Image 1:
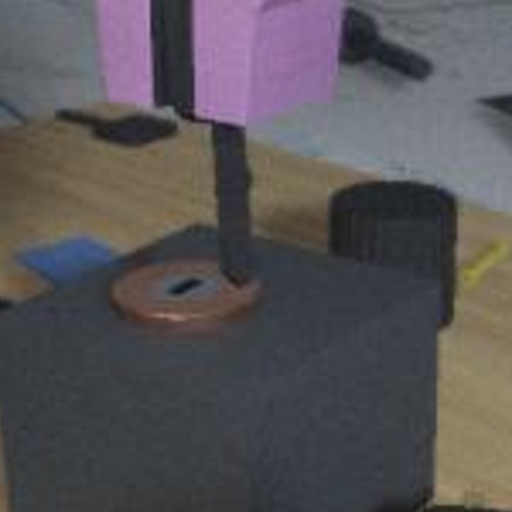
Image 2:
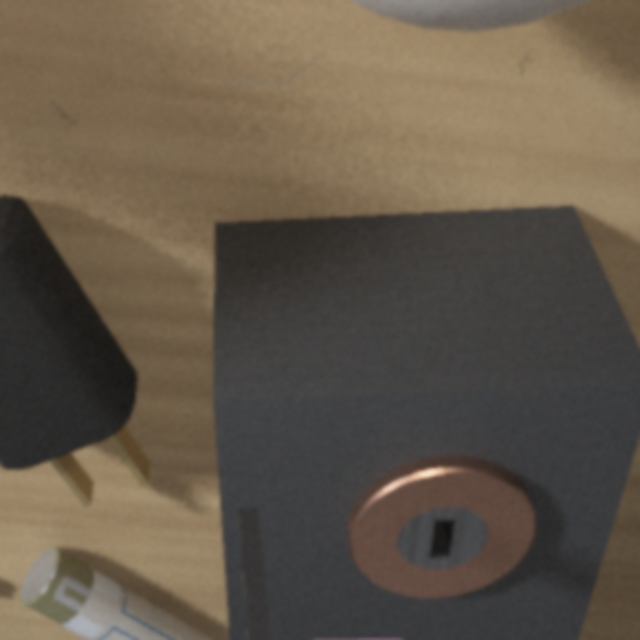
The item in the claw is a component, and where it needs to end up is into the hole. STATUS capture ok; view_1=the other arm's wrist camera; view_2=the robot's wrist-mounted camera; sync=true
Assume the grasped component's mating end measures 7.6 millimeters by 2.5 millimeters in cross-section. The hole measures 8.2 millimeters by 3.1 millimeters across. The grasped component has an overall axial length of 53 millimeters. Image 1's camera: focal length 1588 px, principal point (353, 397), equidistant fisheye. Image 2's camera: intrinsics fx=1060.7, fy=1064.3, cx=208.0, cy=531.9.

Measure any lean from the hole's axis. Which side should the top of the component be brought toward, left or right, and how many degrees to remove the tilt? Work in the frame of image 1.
Right, 2°
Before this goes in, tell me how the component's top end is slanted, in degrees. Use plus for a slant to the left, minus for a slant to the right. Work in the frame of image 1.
+2°
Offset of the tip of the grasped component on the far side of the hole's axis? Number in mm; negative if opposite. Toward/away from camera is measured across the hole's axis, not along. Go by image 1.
-34
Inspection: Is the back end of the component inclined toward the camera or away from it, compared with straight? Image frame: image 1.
The back end is inclined 2° away from the camera.
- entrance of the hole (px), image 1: (185, 286)
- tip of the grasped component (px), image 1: (242, 284)
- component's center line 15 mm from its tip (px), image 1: (236, 196)
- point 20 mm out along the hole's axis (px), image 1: (181, 184)
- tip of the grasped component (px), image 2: (247, 514)
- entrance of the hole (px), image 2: (442, 538)
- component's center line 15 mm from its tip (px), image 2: (255, 602)
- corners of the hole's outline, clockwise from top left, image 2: (434, 519), (455, 519), (449, 557), (429, 557)
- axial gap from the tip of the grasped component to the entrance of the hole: 14 mm
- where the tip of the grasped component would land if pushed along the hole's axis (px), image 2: (246, 445)
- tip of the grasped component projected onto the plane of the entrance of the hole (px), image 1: (244, 360)
